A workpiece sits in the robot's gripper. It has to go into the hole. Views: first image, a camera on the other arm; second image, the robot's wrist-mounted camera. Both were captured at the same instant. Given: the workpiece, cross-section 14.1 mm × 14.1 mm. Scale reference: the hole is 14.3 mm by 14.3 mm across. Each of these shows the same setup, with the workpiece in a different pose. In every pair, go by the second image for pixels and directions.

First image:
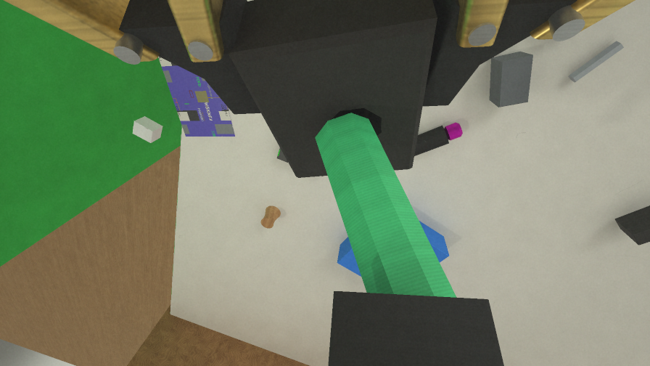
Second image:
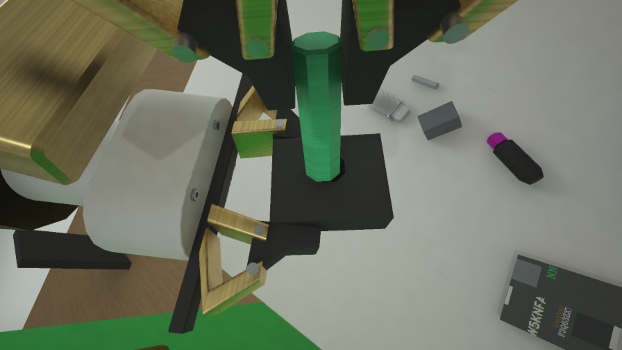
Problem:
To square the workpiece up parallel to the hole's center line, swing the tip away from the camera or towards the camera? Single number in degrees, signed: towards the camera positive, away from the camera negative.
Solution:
-17
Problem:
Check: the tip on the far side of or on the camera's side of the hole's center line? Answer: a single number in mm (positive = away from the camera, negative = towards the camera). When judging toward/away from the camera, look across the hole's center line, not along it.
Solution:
-3.2
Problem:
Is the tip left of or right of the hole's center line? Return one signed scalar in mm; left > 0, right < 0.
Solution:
+2.6
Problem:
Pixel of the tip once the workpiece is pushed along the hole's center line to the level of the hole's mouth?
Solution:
x=323, y=173

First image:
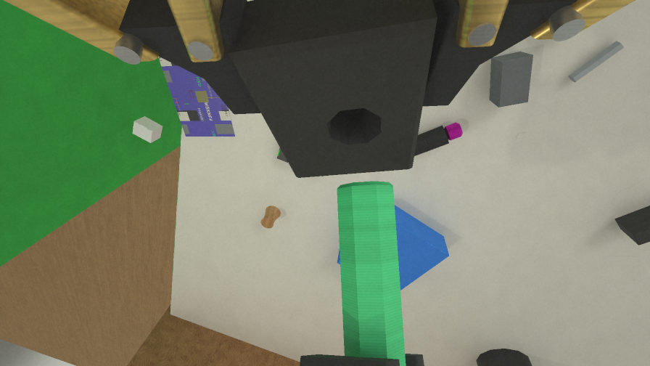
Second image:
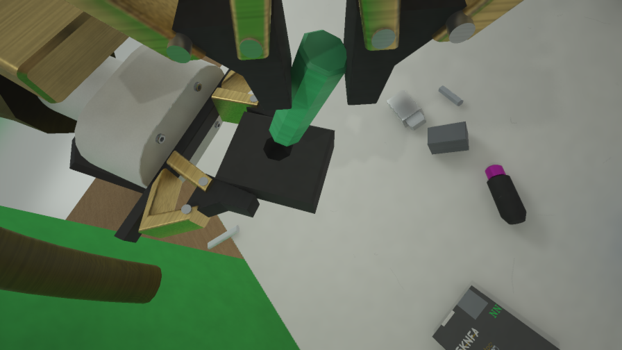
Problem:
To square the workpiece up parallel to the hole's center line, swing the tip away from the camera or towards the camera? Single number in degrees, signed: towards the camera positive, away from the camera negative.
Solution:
+13
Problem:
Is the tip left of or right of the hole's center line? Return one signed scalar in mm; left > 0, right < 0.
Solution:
-5.6
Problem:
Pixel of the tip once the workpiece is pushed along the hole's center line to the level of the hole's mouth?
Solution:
x=289, y=146

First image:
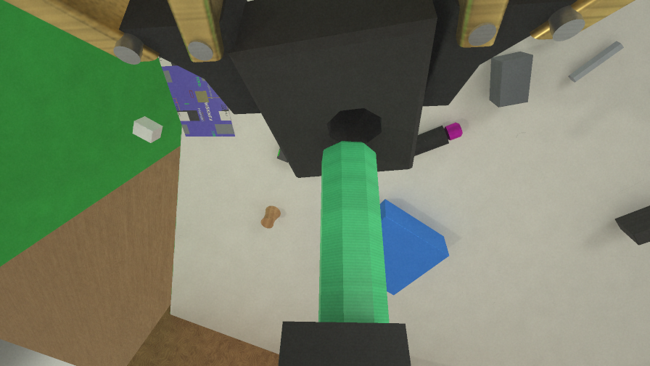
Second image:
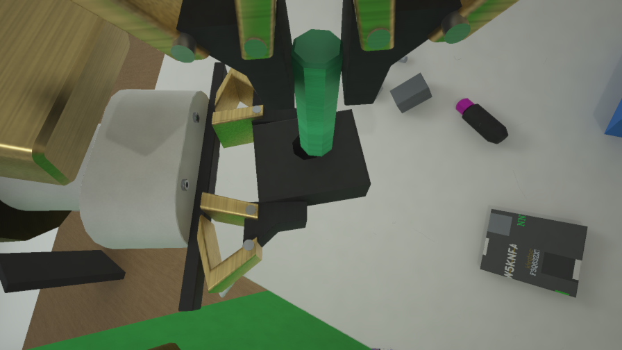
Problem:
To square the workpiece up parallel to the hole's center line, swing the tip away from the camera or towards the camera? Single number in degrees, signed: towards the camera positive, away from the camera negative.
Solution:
0
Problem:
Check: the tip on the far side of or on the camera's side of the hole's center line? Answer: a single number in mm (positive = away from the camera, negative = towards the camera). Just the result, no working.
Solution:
-2.1
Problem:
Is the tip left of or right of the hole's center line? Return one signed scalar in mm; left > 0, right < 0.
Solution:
-4.4
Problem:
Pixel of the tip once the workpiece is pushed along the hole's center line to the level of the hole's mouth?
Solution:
x=317, y=148

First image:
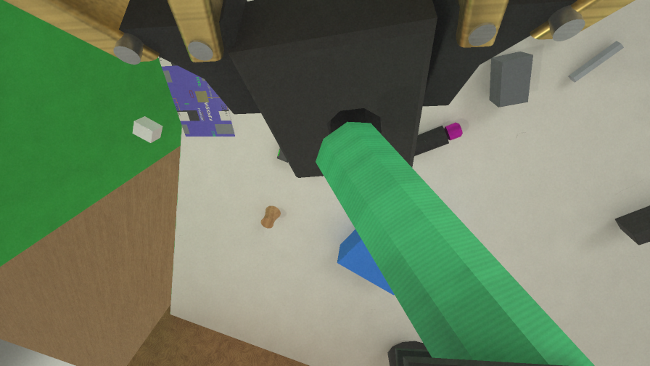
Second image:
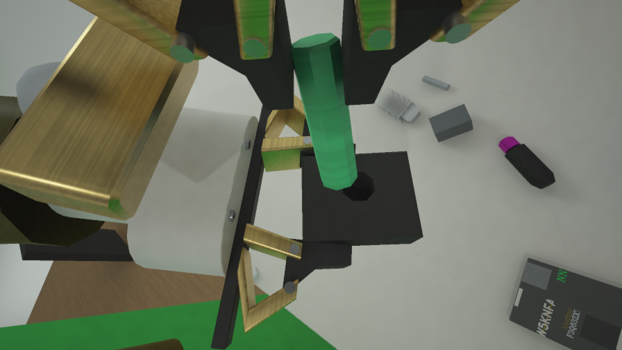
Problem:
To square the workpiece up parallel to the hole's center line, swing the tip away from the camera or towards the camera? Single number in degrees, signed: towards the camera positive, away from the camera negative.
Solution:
-24
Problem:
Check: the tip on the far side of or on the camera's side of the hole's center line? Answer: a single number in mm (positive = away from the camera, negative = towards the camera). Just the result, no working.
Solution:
-3.9
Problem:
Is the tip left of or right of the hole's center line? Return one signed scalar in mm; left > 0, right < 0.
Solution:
+8.6
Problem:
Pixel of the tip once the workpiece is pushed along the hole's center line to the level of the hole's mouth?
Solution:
x=338, y=190
